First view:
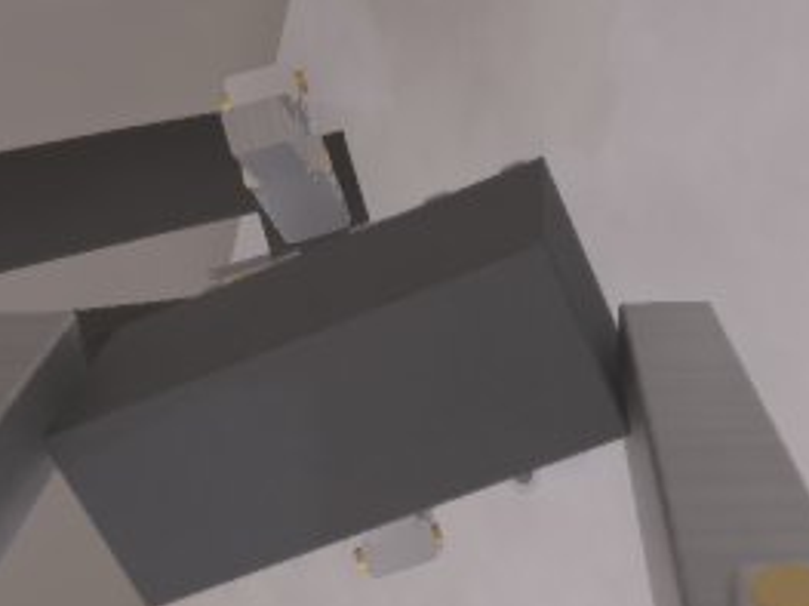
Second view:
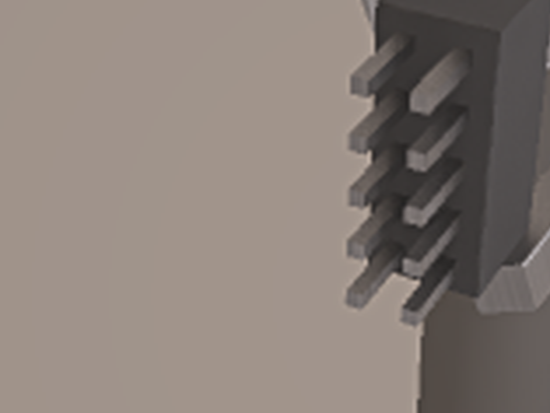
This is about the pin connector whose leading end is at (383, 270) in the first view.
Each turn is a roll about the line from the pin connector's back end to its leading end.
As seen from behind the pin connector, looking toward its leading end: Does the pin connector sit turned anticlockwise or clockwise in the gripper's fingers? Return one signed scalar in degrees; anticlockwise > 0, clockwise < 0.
22
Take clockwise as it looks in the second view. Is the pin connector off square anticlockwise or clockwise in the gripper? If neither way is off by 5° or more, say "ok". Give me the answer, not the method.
Clockwise
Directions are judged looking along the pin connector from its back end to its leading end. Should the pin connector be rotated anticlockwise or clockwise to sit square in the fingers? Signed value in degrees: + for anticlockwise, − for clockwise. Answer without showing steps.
-22
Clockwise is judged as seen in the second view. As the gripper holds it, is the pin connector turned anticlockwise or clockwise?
Clockwise
